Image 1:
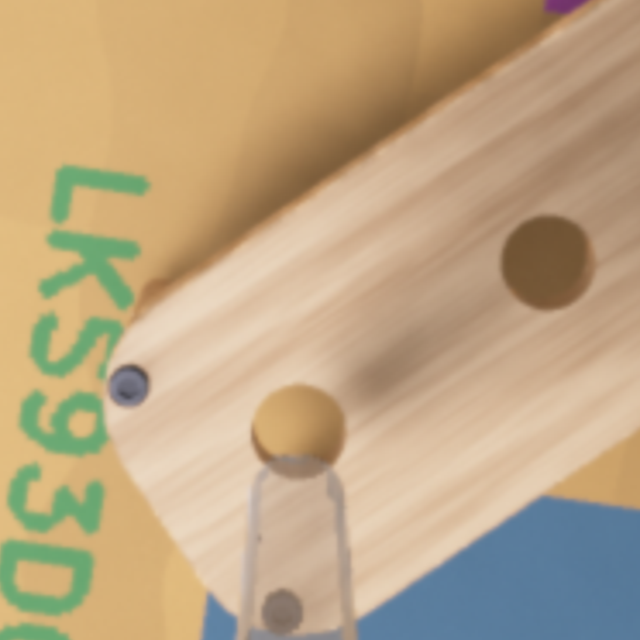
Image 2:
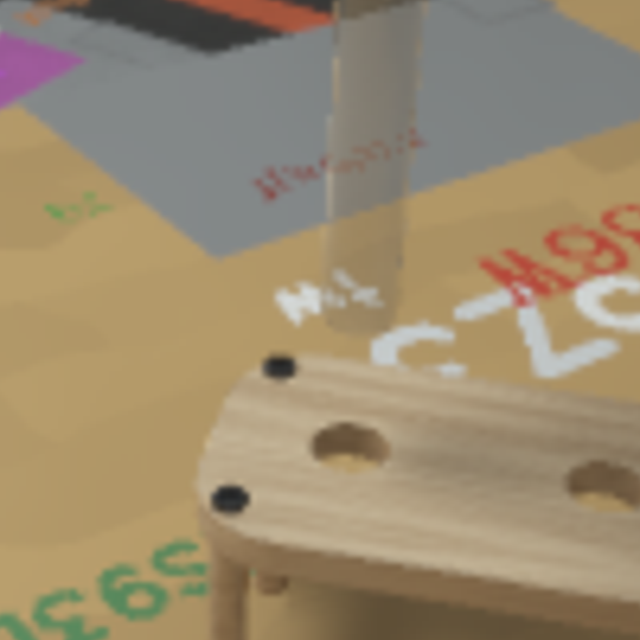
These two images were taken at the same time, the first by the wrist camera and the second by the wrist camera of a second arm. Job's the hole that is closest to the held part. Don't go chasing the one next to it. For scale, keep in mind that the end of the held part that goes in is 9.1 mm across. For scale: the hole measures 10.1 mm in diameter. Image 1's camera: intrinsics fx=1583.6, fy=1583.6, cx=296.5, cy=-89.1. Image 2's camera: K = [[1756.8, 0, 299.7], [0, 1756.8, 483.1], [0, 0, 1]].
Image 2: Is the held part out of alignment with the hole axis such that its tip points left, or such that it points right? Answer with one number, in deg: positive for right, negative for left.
0
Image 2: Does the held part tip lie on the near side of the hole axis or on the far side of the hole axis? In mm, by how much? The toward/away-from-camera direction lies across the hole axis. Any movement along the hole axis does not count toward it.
0.2 mm to the far side
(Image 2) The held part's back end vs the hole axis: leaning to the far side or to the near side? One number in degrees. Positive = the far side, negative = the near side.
0
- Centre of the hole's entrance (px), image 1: (298, 432)
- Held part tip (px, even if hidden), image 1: (296, 498)
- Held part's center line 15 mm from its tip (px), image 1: (296, 564)
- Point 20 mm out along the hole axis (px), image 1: (300, 503)
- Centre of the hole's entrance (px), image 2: (350, 447)
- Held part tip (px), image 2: (358, 317)
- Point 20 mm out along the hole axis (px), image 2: (360, 310)
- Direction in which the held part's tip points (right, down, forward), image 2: [-0.04, 0.79, 0.61]
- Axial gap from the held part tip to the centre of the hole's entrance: 18.9 mm
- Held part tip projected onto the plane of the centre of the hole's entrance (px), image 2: (348, 446)
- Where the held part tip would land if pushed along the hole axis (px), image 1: (296, 431)
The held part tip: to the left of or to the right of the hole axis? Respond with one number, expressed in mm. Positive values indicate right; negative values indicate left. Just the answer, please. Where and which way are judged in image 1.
-0.3
